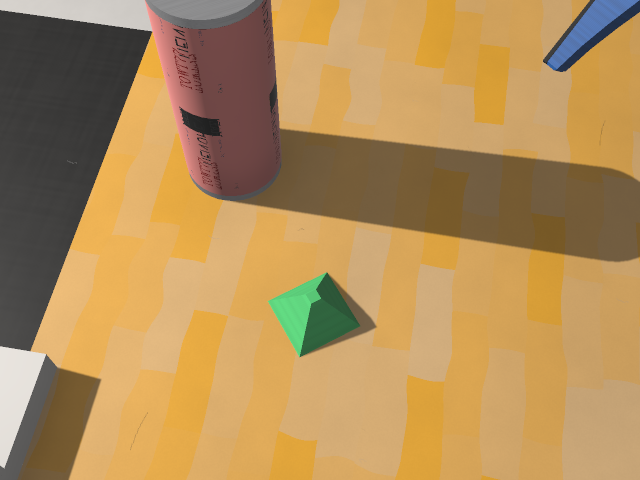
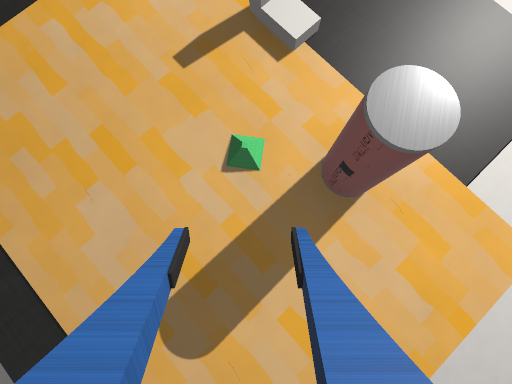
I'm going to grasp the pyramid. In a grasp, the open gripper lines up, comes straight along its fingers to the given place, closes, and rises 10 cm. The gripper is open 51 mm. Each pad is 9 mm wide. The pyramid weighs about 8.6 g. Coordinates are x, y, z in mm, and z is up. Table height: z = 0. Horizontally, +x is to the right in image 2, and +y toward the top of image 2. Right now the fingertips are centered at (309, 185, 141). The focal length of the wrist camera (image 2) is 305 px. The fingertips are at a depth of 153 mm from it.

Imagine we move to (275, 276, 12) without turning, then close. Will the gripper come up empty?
Yes.

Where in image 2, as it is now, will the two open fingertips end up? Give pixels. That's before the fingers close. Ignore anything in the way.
(189, 150) and (241, 150)

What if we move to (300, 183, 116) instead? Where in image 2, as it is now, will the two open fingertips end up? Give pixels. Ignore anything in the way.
(182, 240) and (270, 240)

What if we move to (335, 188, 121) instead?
(243, 232) and (334, 231)
